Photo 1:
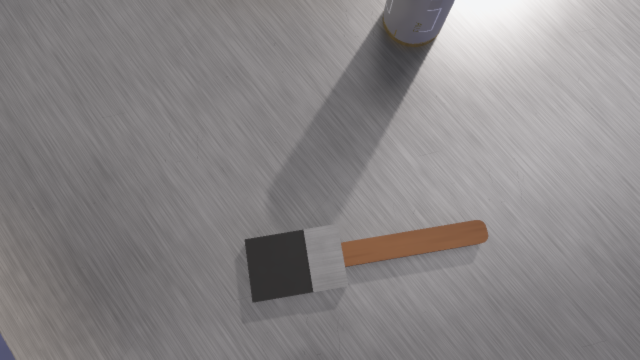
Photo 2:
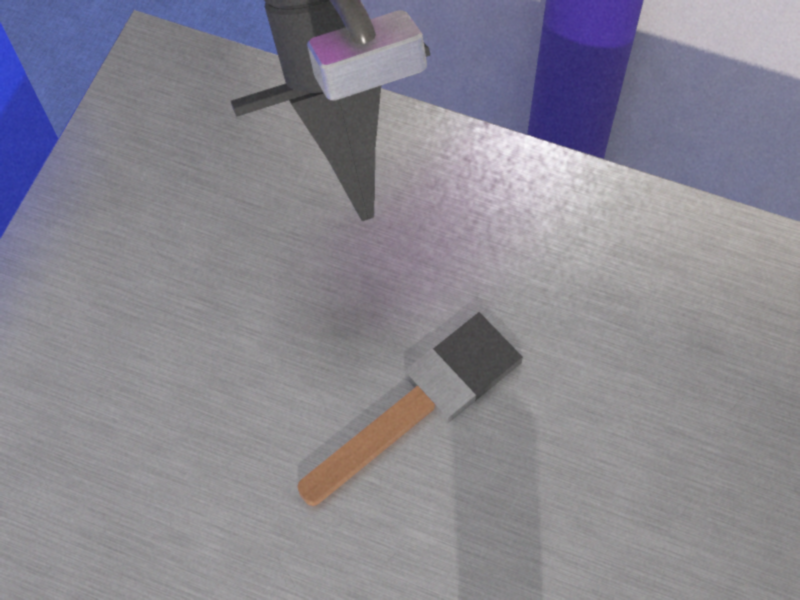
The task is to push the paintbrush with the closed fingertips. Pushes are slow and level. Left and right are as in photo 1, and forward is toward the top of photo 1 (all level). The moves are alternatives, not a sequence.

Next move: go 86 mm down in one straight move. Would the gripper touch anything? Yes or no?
No

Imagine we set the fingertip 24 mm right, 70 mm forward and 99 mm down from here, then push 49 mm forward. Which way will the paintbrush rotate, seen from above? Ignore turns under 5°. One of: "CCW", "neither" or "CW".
CCW

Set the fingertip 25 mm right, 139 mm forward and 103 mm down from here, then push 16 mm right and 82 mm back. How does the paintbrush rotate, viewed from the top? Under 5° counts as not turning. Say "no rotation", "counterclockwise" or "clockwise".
clockwise

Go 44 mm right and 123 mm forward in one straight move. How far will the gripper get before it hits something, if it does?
All the way

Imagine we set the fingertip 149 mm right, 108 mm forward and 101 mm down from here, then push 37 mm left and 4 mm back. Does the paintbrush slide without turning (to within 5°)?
Yes

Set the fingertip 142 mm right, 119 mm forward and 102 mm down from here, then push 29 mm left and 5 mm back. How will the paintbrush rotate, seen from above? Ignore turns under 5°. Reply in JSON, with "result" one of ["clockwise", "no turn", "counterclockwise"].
{"result": "no turn"}

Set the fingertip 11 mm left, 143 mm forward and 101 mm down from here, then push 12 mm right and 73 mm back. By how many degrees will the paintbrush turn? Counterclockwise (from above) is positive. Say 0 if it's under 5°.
32

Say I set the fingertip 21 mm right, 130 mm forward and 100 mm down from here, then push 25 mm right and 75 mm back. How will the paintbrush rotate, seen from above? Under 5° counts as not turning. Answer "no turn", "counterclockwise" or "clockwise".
clockwise

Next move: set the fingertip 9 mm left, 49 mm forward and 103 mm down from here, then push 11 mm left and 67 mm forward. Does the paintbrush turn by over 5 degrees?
Yes.
